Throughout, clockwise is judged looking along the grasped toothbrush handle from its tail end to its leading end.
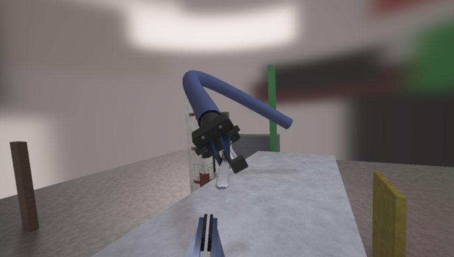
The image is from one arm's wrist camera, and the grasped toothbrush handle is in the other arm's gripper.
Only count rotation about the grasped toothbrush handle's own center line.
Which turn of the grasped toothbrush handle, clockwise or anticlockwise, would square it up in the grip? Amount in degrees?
clockwise, 29°
